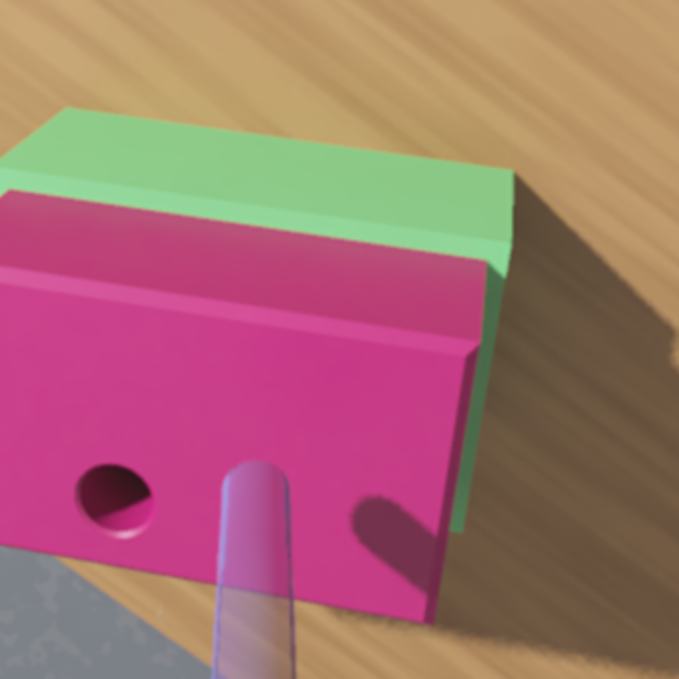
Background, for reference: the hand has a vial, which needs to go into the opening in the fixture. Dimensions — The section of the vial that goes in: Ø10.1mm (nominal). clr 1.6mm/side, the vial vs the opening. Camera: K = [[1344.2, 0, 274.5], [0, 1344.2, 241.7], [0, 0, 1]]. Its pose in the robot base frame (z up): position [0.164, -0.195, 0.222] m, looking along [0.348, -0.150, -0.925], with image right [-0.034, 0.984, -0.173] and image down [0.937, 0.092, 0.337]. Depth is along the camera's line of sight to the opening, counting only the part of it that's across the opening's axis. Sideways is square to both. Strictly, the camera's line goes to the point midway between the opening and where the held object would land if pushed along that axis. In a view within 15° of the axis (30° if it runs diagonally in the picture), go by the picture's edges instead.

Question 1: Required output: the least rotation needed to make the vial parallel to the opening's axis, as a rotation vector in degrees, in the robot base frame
[10, 1, 0]
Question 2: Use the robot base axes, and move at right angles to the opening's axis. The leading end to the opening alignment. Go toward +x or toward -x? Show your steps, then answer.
Move to the right ≈ -19.6 mm, along [0.36, 0.93, 0.00]
Move away from the viewer ≈ 26.2 mm, along [0.93, -0.36, 0.00]
x: -19.6 × 0.36 + 26.2 × 0.93 = 17.3 mm
Answer: +x
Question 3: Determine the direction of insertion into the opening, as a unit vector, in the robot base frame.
[0.00, 0.00, -1.00]
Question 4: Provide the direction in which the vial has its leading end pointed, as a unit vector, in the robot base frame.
[0.02, -0.18, -0.98]
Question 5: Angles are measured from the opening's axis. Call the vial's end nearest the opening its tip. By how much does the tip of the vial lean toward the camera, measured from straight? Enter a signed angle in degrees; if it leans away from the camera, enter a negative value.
-5°
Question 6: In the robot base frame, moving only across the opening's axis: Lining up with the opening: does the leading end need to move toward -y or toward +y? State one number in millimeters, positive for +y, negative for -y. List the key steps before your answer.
Move to the right ≈ -19.6 mm, along [0.36, 0.93, 0.00]
Move away from the viewer ≈ 26.2 mm, along [0.93, -0.36, 0.00]
y: -19.6 × 0.93 + 26.2 × -0.36 = -27.7 mm
Answer: -27.7
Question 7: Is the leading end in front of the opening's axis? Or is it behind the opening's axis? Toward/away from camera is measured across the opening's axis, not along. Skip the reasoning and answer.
in front
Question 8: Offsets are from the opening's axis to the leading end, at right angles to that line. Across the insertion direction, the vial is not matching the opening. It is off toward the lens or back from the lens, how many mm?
Toward the lens, 26.2 mm.
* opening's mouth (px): (115, 500)
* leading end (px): (256, 487)
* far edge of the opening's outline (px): (102, 530)
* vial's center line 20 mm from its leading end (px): (255, 561)
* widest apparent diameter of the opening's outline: 77 px
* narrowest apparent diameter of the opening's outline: 64 px
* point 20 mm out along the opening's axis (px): (79, 566)
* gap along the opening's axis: 19.0 mm
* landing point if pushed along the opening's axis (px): (278, 428)
